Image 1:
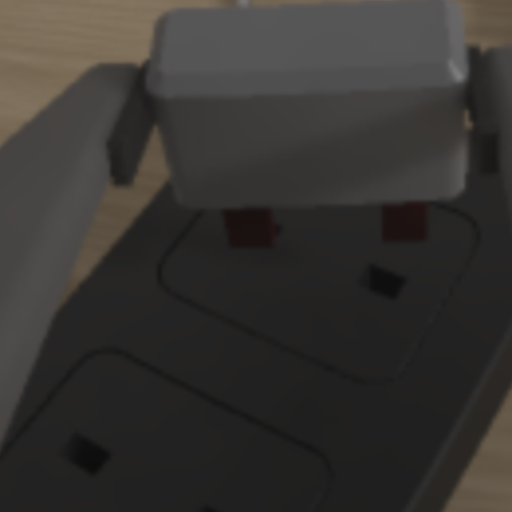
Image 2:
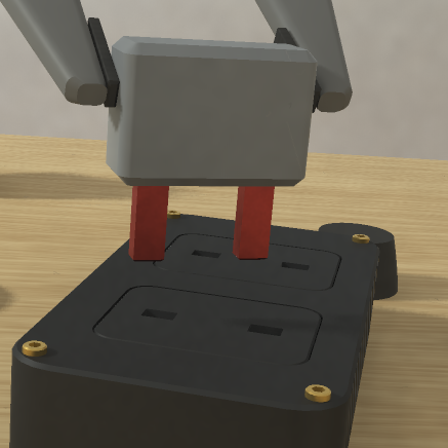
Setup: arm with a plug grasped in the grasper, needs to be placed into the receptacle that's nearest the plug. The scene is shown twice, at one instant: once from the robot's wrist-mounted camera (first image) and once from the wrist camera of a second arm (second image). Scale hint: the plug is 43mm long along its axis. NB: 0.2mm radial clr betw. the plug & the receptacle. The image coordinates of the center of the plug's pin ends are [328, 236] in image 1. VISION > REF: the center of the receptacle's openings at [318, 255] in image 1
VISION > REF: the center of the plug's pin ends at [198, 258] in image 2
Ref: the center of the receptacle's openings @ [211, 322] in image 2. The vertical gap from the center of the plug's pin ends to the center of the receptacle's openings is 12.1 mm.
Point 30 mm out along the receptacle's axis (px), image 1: [302, 137]
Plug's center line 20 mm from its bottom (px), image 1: [318, 153]
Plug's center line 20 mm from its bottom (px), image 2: [206, 161]
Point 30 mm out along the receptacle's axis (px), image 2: [224, 177]
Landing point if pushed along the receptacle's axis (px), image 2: [194, 314]
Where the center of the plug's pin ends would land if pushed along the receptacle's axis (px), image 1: [333, 279]
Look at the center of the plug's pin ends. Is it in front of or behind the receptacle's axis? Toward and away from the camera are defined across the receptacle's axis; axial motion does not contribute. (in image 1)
In front
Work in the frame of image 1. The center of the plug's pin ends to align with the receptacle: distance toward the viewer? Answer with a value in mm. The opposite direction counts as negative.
-4.9
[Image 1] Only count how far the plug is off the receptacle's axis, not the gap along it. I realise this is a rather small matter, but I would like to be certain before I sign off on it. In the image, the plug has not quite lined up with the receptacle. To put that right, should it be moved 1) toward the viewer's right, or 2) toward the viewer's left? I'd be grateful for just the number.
2
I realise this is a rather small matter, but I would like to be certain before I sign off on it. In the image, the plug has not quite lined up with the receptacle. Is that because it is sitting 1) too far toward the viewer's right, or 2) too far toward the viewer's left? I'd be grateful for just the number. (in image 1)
1
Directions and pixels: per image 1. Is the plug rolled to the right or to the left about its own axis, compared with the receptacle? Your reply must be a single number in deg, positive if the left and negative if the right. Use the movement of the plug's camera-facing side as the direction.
-29
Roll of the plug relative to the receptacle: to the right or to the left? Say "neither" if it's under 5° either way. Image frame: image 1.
Right
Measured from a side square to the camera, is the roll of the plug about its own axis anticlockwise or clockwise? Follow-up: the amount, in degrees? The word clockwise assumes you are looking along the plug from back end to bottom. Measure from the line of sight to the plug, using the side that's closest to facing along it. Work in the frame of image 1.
6° clockwise
